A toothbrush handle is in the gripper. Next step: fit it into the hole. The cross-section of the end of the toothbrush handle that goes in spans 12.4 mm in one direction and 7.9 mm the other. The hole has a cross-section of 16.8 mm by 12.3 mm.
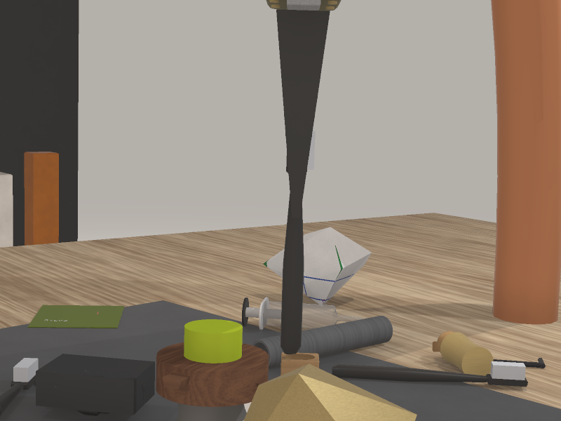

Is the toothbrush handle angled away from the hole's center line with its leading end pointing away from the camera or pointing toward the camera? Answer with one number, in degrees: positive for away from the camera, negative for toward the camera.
0.0
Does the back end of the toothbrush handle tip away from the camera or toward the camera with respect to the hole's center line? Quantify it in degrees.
0.0°
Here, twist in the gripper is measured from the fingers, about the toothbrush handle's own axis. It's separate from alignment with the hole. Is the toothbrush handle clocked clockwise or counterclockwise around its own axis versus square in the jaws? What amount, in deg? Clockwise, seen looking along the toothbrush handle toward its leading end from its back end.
29.2° counterclockwise
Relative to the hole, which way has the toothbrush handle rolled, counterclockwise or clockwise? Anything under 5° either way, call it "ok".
Counterclockwise
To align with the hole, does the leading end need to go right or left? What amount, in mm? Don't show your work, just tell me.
5.5 mm right
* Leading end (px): (290, 353)
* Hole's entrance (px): (300, 356)
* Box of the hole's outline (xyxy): [285, 353, 314, 359]
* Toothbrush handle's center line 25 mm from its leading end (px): (291, 309)
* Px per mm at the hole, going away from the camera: 0.5
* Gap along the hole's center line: 2.4 mm
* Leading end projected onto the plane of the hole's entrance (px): (290, 357)
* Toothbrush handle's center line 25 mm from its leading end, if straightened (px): (291, 309)
